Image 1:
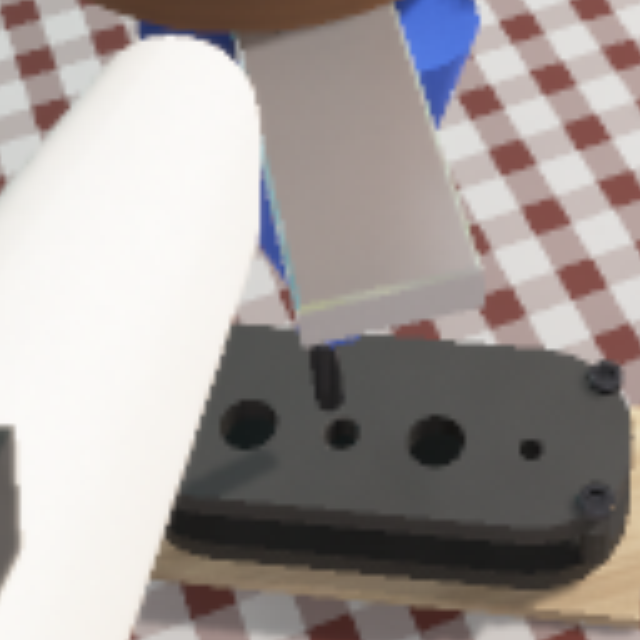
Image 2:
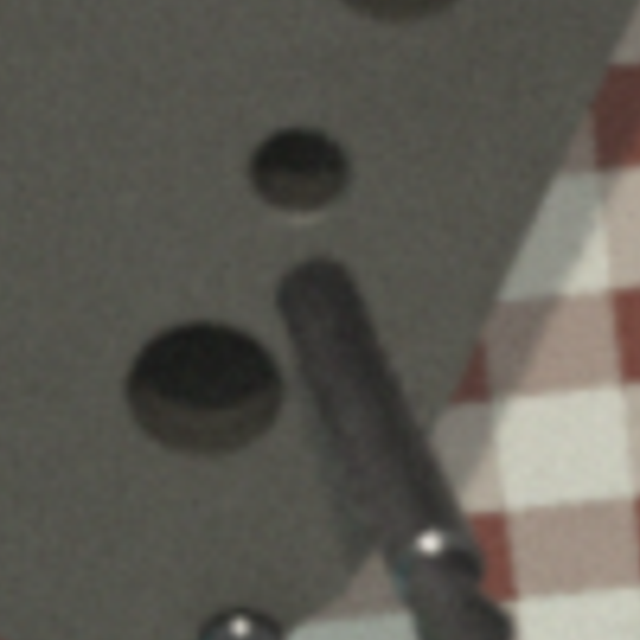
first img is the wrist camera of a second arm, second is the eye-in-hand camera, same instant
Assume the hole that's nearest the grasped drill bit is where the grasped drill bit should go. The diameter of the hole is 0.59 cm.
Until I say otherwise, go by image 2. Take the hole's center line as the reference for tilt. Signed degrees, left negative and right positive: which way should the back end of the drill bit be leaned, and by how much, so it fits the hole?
-13°
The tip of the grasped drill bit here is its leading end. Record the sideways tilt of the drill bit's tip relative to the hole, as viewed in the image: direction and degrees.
Left, 13°
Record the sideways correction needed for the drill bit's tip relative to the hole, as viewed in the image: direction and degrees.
Right, 13°
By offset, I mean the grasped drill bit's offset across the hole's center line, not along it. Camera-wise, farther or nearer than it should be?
Farther
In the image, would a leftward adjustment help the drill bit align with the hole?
Yes
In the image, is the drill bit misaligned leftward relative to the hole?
No
